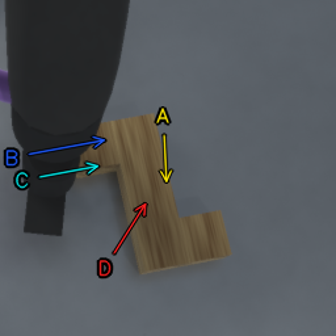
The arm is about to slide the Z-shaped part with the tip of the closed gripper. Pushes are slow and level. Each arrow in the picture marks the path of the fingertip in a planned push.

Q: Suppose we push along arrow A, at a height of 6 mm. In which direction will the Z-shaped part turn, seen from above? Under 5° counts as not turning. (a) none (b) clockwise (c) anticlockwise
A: a
